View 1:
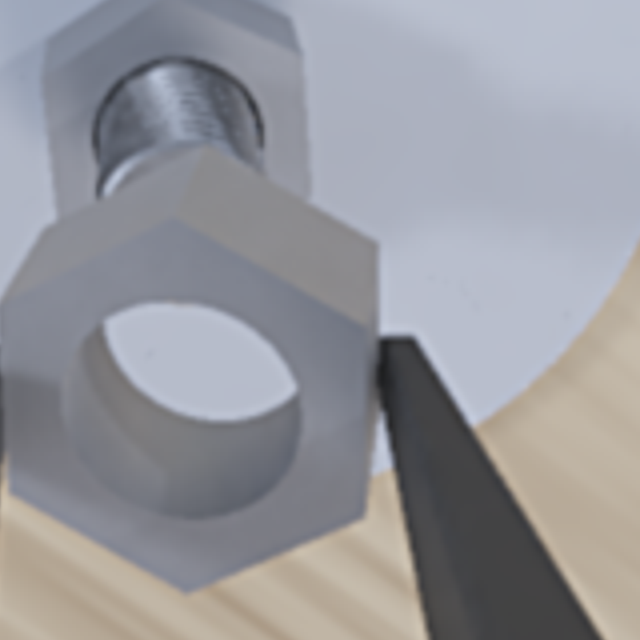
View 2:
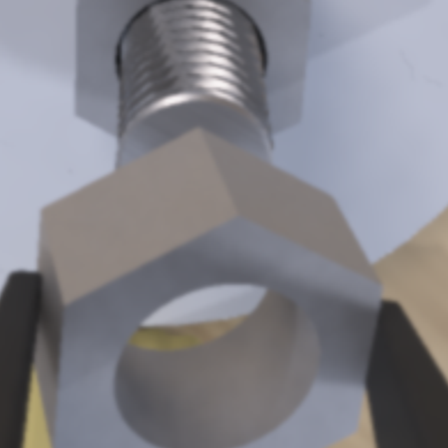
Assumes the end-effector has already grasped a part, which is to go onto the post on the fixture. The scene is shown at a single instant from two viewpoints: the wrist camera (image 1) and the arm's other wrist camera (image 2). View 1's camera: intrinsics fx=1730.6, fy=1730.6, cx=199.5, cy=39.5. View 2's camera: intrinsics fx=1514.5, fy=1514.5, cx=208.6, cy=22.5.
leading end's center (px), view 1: (212, 322)
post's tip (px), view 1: (185, 227)
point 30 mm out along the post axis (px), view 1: (197, 398)
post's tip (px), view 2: (194, 164)
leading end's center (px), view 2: (181, 272)
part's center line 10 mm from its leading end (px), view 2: (207, 343)
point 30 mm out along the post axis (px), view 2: (201, 361)
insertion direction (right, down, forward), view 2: [-0.03, -0.45, 0.89]
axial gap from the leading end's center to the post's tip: 18.1 mm
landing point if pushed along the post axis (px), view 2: (179, 162)
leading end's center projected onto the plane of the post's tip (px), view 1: (202, 227)
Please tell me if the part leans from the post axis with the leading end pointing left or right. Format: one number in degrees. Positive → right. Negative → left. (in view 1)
12
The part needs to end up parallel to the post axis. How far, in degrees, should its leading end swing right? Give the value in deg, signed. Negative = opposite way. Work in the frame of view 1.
-12
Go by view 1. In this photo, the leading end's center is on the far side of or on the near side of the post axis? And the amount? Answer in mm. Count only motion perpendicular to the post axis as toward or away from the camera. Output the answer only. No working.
far side, 0.2 mm
